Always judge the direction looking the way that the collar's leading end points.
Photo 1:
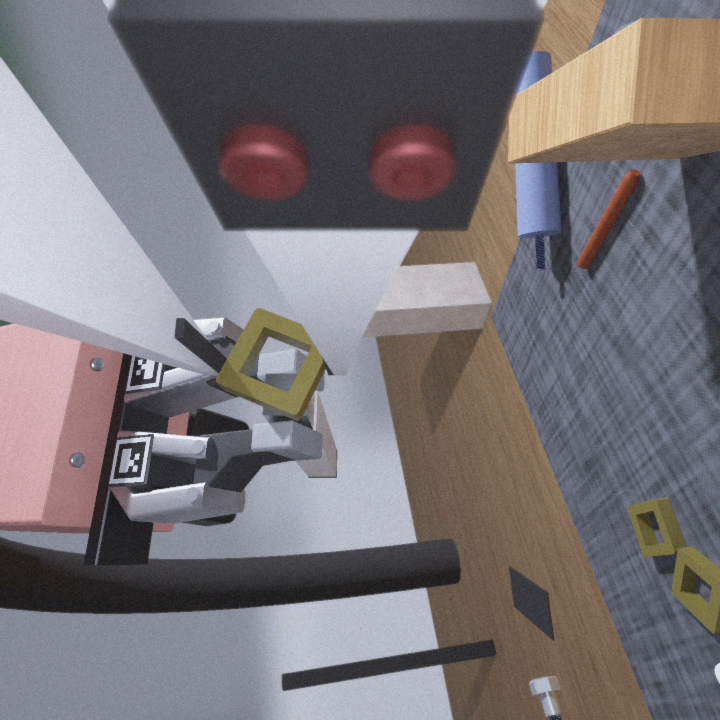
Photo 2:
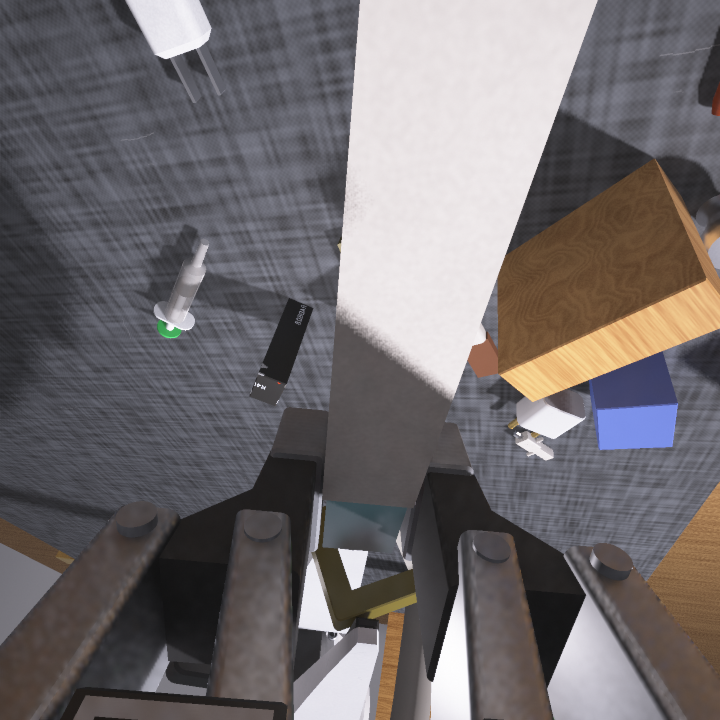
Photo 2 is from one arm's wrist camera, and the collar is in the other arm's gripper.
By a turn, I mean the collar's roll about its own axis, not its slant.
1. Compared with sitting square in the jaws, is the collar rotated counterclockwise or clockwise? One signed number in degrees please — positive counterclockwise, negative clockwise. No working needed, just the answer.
-23
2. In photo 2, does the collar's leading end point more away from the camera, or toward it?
Toward
